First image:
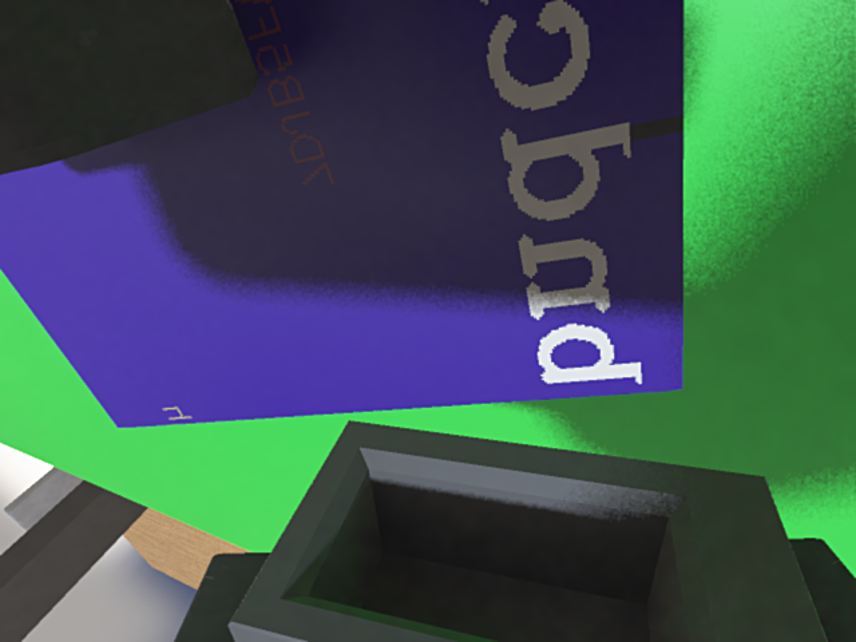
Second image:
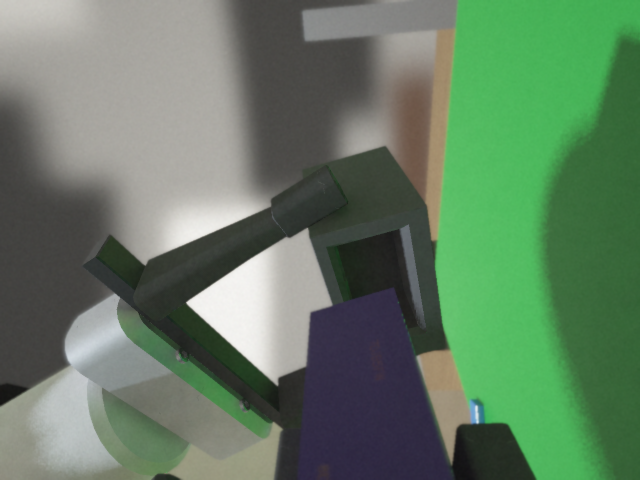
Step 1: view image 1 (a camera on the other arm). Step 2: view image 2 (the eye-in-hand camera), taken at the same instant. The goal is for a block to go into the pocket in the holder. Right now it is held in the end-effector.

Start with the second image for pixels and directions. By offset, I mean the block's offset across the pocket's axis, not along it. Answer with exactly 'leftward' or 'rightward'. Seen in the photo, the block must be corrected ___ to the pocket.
rightward
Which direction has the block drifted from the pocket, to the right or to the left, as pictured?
It has drifted to the left.
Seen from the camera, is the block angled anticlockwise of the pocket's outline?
Yes
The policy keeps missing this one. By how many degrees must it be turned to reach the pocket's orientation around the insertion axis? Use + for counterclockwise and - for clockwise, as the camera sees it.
-4°
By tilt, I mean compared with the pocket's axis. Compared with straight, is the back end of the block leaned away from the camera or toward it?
Toward the camera
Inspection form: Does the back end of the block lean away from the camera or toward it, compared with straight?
The back end leans 10° toward the camera.
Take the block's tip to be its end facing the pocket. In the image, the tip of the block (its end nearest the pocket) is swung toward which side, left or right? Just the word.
right
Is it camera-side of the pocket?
Yes.
